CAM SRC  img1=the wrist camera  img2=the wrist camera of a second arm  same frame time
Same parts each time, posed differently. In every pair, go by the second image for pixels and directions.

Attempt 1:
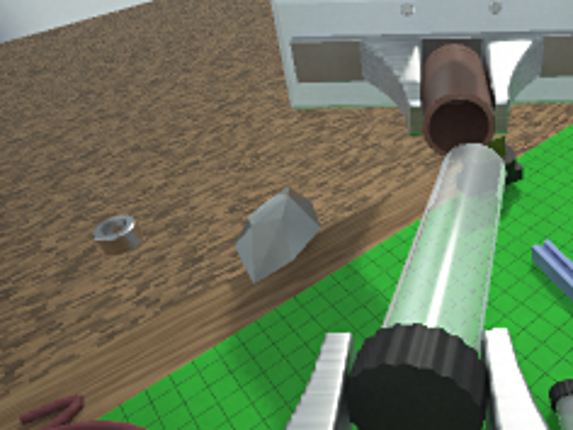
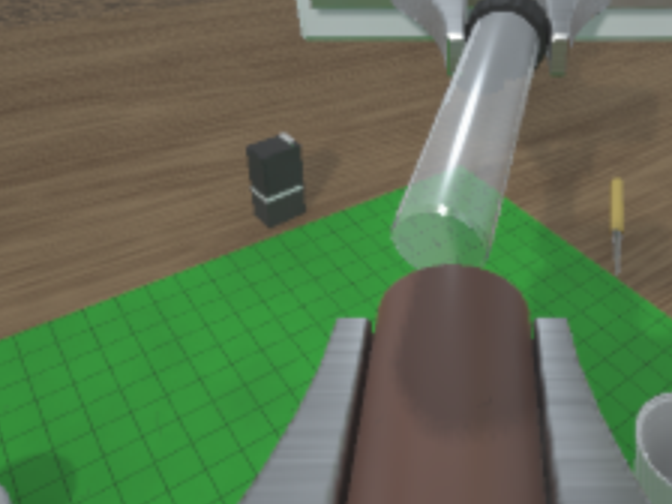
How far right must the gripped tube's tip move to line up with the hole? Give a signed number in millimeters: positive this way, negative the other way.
+3.0

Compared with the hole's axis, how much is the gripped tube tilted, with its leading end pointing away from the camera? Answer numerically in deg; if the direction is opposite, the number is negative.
+5.0

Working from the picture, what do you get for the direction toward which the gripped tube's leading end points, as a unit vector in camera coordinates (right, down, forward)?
[-0.19, 0.63, -0.75]

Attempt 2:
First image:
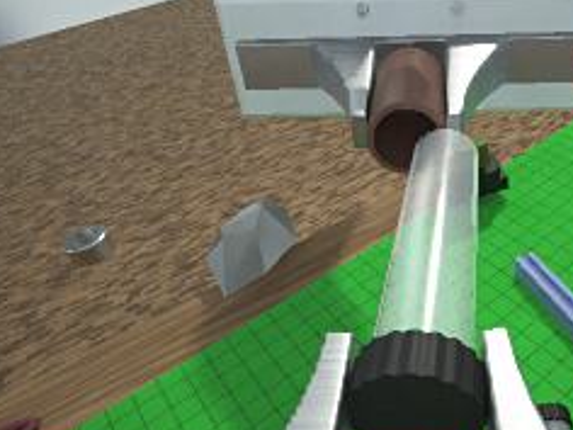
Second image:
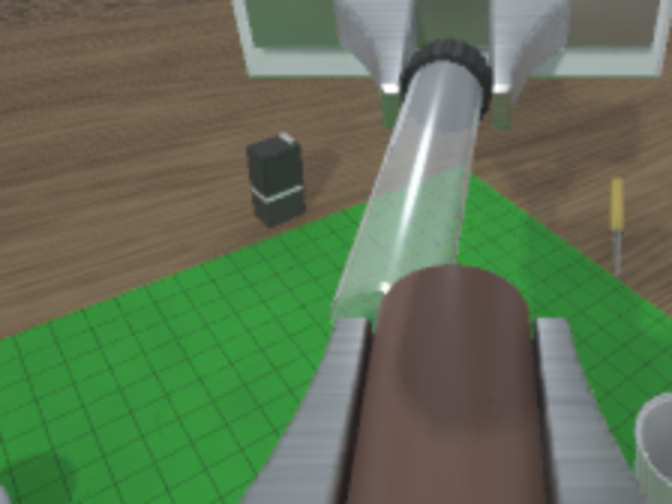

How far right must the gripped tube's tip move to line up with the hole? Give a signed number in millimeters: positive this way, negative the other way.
+10.3

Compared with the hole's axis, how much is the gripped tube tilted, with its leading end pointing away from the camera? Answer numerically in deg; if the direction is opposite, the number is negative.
+0.8

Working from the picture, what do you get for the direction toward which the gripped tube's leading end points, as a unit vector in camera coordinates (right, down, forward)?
[-0.09, 0.59, -0.80]

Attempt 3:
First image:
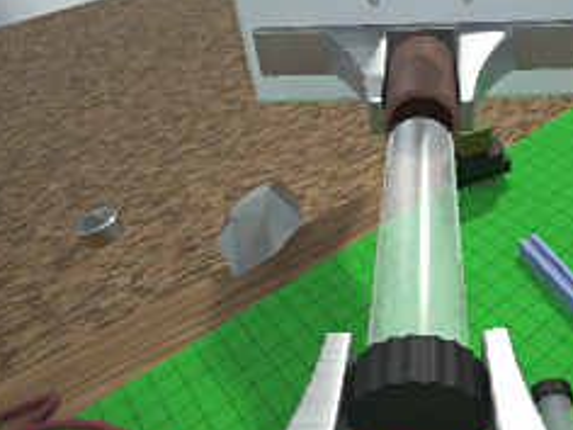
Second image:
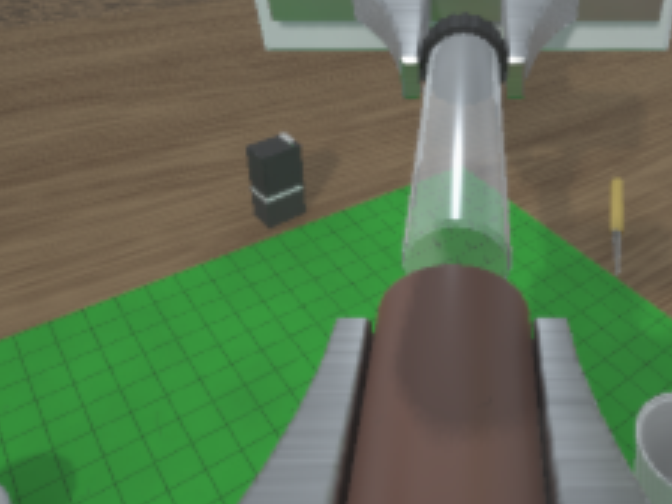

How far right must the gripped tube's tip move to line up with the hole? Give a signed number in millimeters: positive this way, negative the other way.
-0.2

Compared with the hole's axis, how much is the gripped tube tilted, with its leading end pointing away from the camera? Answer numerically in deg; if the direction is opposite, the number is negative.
-1.1

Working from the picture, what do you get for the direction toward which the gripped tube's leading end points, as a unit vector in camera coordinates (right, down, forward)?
[0.00, 0.57, -0.82]

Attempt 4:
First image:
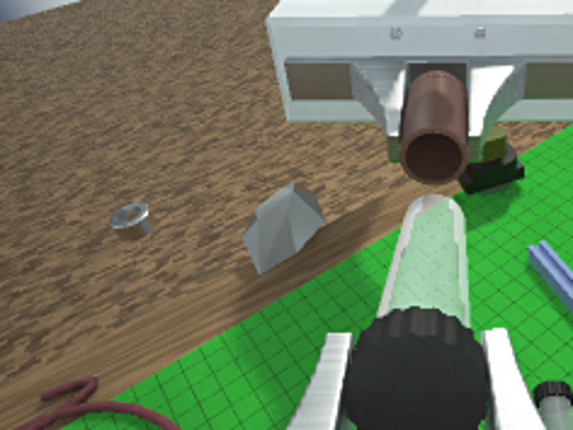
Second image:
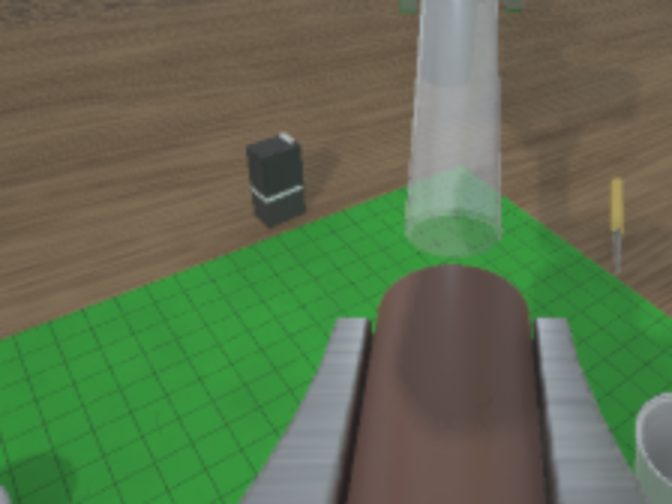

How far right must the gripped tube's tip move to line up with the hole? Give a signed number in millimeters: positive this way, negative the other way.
+0.6

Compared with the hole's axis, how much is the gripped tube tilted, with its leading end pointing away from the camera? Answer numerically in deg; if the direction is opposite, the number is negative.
+20.5

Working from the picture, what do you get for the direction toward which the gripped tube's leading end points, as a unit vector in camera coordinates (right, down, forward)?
[0.00, 0.83, -0.55]

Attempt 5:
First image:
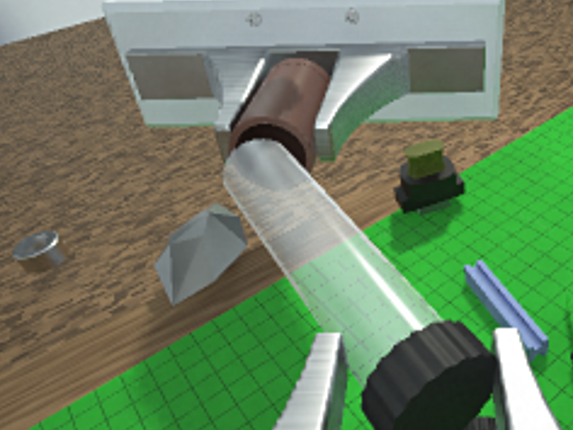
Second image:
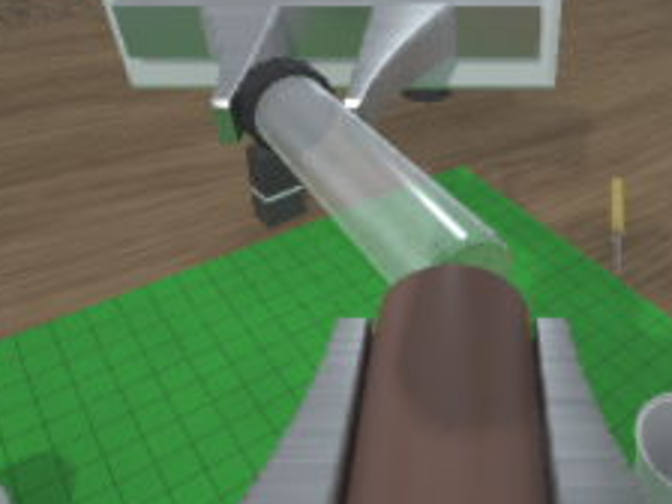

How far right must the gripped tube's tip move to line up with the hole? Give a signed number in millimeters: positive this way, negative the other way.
-2.2

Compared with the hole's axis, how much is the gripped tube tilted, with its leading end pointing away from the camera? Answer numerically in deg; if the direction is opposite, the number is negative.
-5.2

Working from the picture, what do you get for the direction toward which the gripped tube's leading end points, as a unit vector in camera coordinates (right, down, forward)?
[0.57, 0.43, -0.70]

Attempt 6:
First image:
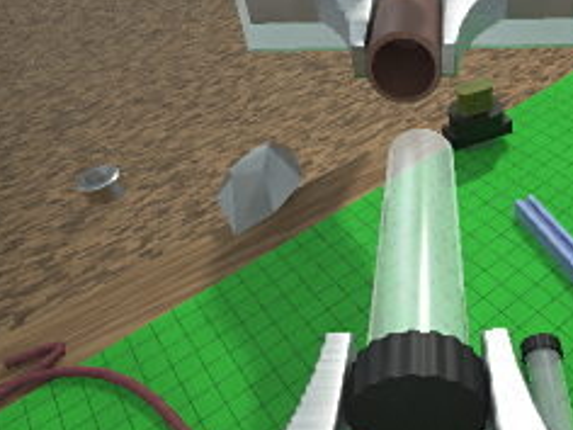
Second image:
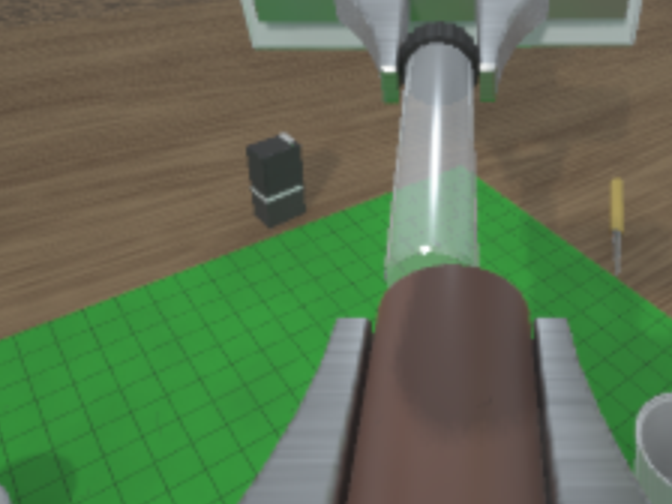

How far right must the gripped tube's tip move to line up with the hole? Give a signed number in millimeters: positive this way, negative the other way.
+4.1

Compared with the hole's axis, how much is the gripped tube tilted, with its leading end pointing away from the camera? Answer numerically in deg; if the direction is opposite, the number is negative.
+4.9

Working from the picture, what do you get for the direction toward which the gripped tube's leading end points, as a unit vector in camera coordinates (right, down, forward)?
[0.02, 0.65, -0.76]
